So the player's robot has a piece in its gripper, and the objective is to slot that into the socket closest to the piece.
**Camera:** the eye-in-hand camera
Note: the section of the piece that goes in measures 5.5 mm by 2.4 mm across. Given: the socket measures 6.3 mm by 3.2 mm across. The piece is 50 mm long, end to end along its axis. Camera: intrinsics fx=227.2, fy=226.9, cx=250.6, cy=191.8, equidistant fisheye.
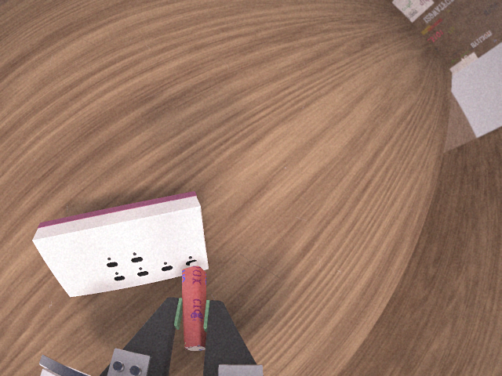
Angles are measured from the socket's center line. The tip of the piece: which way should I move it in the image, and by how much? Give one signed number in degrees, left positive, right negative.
16°

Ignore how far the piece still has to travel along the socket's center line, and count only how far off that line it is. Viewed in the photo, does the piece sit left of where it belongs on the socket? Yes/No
No

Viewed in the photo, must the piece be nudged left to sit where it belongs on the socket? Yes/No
Yes

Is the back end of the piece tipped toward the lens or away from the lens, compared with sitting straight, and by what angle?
Away from the lens, 6°

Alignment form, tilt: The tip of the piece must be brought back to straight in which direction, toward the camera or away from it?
The tip must be brought back 6° away from the camera.

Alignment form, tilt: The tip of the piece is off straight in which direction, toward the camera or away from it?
The tip is off straight by 6° toward the camera.

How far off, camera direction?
2 mm too close to the camera.

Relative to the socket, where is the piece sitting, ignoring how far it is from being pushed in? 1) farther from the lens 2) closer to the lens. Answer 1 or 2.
2

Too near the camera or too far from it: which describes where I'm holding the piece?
Too near the camera.
